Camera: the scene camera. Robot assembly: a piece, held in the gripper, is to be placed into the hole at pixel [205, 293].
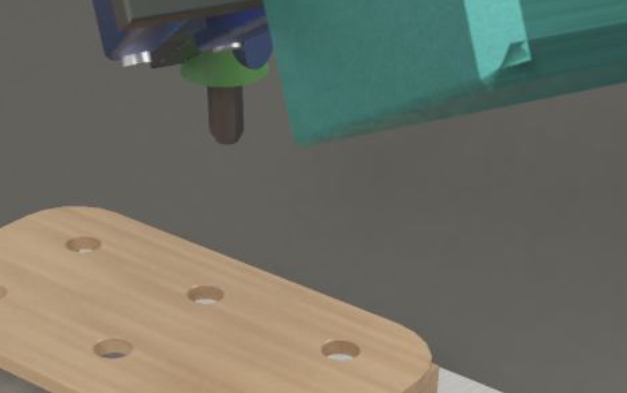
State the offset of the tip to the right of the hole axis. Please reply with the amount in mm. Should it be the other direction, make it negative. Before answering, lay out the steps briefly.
Tip at [227, 139], hole at [205, 293]
Gap along the axis ≈ 25.0 mm
Pushed straight in, it lands at [227, 253]
Its miss has a component of 21.9 px right
Scale that way ≈ 5.08 px/mm
Offset = 21.9 / 5.08 = 4.3 mm
Final answer: +4.3
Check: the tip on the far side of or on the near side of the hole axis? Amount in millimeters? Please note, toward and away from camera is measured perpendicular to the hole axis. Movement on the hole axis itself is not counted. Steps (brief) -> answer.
Tip at [227, 139], hole at [205, 293]
Gap along the axis ≈ 25.0 mm
Pushed straight in, it lands at [227, 253]
Its miss has a component of 40.2 px to the far side
Scale that way ≈ 2.44 px/mm
Offset = 40.2 / 2.44 = 16.5 mm
Final answer: far side, 16.5 mm
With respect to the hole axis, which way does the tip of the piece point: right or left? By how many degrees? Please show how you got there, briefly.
Tip at [227, 139]
10 mm back along its center line: [225, 91]
If it were straight, that would be at [226, 91]
The difference has a component of 1.8 px left
At about 5.27 px/mm, that's 1.8 / 5.27 = 0.3 mm
Its top leans asin(0.3 / 10) = 2° that way, so its tip points right
Final answer: right, 2°
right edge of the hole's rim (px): [223, 293]
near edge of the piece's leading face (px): [227, 144]
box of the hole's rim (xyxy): [187, 284, 223, 302]
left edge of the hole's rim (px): [187, 293]
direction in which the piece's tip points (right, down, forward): [-0.02, 0.84, 0.55]
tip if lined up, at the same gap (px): [204, 175]
